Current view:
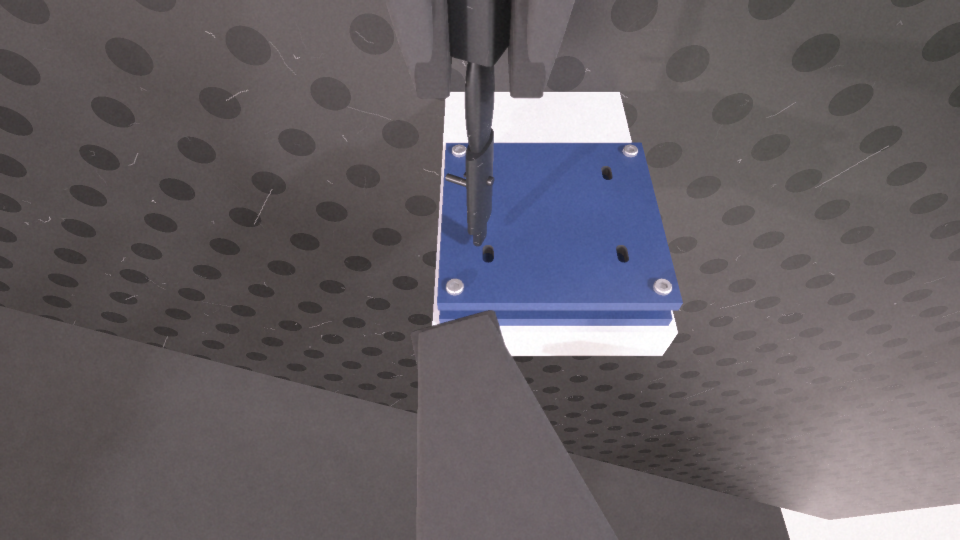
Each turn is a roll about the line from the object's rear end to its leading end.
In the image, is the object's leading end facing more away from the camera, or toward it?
Away

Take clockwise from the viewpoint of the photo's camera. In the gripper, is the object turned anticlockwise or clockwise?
Clockwise
